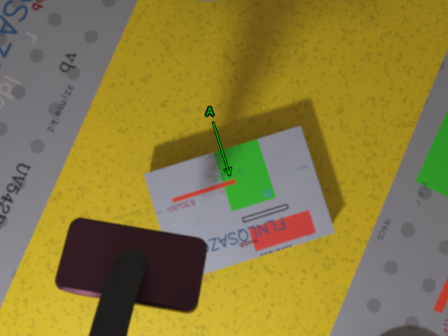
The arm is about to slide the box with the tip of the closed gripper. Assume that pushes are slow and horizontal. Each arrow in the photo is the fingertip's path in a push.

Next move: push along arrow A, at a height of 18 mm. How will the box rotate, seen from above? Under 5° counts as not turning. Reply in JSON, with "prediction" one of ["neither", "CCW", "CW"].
{"prediction": "neither"}
